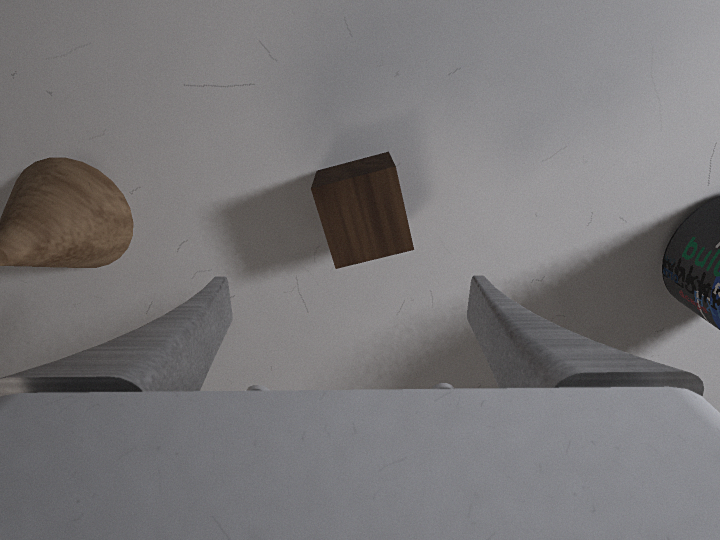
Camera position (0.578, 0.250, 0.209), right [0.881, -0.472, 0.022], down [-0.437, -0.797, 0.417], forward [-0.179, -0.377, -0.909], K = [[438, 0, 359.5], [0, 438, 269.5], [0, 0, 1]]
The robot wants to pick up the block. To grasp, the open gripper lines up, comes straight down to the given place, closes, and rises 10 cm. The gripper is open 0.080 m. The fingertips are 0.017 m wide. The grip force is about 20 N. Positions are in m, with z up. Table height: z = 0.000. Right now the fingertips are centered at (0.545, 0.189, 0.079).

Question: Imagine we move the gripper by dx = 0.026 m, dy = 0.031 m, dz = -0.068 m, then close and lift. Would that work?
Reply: No
